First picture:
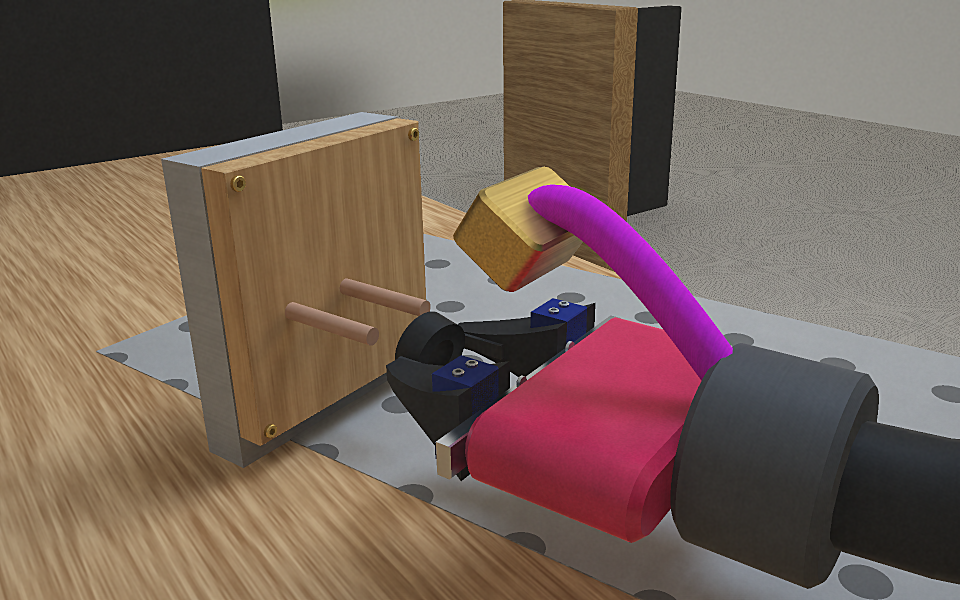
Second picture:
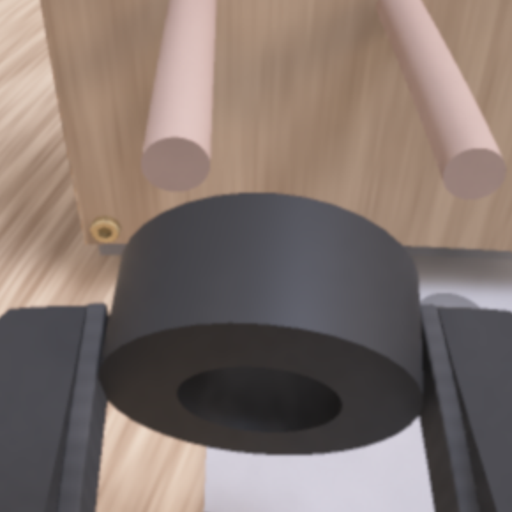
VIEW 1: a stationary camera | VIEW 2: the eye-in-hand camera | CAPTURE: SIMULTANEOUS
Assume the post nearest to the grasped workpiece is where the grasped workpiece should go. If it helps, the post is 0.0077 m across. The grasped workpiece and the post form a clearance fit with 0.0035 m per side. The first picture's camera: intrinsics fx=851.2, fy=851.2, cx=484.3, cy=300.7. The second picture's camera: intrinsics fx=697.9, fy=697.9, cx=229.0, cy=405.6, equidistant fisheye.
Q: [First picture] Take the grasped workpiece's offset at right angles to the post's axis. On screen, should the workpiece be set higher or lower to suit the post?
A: lower
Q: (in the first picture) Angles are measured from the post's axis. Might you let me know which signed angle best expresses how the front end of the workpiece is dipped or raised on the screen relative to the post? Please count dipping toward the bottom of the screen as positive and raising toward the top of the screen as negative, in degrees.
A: -13°
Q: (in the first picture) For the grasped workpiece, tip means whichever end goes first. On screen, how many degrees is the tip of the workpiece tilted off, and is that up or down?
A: 13°, up
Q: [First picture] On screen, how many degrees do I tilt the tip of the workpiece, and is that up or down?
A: 13°, down
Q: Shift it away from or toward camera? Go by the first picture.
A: Toward
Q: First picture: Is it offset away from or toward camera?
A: Away
